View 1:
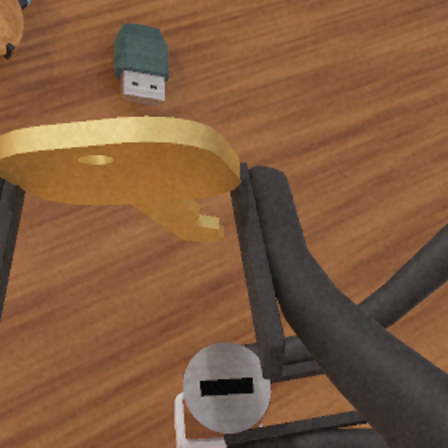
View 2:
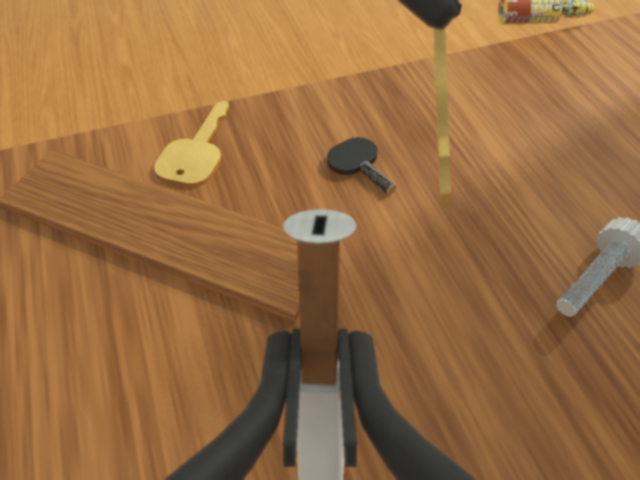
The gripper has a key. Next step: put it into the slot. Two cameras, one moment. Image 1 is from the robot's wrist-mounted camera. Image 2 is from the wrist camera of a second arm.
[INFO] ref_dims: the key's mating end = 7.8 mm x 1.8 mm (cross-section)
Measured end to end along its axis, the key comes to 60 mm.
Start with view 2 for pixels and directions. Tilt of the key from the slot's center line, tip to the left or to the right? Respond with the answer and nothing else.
Right
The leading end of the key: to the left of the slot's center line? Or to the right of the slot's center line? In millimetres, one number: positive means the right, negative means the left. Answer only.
23
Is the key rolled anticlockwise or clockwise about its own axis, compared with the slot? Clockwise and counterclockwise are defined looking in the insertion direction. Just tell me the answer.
Clockwise
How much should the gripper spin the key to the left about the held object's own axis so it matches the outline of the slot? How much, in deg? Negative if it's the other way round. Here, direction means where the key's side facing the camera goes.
-5
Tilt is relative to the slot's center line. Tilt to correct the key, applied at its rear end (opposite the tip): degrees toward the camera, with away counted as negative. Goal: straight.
16°
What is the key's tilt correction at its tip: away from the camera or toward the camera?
The tip needs 16° away from the camera.
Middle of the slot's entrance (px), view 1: (226, 386)
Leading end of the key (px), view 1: (210, 236)
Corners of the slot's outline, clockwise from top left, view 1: (199, 380), (252, 377), (254, 393), (200, 396)
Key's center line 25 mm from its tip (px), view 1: (168, 203)
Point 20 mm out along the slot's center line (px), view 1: (233, 362)
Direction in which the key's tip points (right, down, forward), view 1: [0.32, 0.35, 0.88]
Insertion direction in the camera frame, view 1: [0.05, 0.47, 0.88]
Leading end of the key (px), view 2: (445, 207)
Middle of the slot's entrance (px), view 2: (319, 225)
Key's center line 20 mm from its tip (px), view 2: (441, 95)
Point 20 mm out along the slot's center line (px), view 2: (318, 122)
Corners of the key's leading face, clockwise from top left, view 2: (440, 206), (450, 206), (451, 208), (440, 208)
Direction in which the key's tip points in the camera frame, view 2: [0.08, 0.98, 0.20]
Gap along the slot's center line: 4 mm
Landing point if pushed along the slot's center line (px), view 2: (443, 228)
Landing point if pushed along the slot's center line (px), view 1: (210, 244)
